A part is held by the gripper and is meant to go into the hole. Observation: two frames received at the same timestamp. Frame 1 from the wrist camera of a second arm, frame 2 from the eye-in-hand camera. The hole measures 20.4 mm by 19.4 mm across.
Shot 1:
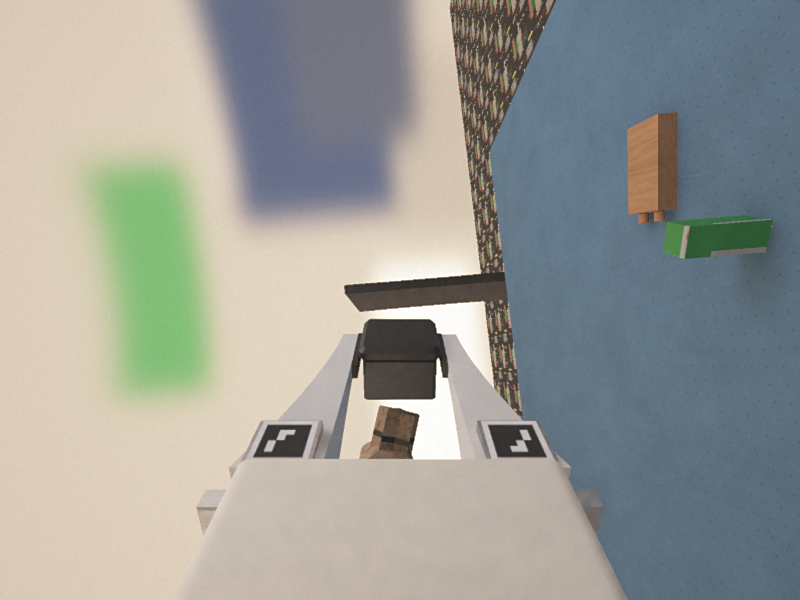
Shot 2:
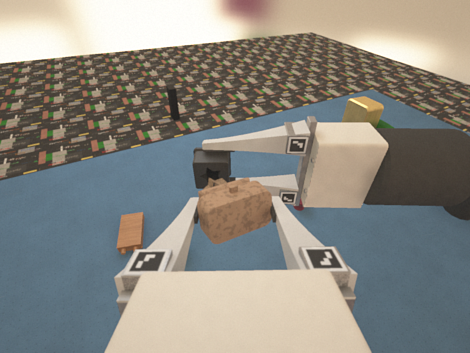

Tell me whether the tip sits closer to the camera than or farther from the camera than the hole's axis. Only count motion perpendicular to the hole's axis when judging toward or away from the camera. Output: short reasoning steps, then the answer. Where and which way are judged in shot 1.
Shot 1: tip at [400, 410], hole at [399, 380]
Shot 2: tip at [213, 186], hole at [211, 176]
Let g be the gap along the axis, d the offset away from shot 1's camera, and s the offset to the right in shot 1
s ≈ 0.1 mm
In shot 1 it looks 13.1 mm out along the axis: 0.86 g - 0.51 d = 13.1
In shot 2 it looks 2.5 mm across the axis (right is positive): -0.99 d + 0.15 s = 2.5
Solving: g = 13.7 mm, d = -2.5 mm
So: Closer
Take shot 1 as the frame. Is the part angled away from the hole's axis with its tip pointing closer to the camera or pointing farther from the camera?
Farther
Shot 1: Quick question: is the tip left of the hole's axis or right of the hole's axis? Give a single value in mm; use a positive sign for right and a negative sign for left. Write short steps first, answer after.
Tip at [400, 410], hole at [399, 380]
Gap along the axis ≈ 13.8 mm
Pushed straight in, it lands at [400, 383]
Its miss has a component of 0.3 px right
Scale that way ≈ 2.25 px/mm
Offset = 0.3 / 2.25 = 0.1 mm
So: +0.1
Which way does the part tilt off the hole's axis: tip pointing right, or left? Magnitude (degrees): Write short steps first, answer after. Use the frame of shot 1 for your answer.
Tip at [400, 410]
20 mm back along its center line: [390, 455]
If it were straight, that would be at [400, 446]
The difference has a component of 9.5 px left
At about 2.18 px/mm, that's 9.5 / 2.18 = 4.4 mm
Its back end leans asin(4.4 / 20) = 13° that way, so its tip points right
So: Right, 13 degrees
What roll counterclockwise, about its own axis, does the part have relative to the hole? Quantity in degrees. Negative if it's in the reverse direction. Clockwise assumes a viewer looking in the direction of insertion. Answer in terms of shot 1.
0
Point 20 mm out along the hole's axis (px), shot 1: [399, 418]
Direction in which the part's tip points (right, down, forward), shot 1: [0.22, -0.97, 0.13]
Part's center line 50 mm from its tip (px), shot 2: [241, 216]
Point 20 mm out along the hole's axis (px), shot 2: [209, 191]
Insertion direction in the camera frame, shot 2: [-0.01, -0.62, 0.78]
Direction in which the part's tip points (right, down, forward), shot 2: [-0.45, -0.37, 0.81]
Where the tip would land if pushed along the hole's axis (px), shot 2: [214, 176]
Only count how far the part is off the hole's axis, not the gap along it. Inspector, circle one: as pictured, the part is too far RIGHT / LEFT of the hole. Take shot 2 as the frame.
Right
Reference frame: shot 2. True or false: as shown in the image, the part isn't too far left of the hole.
True
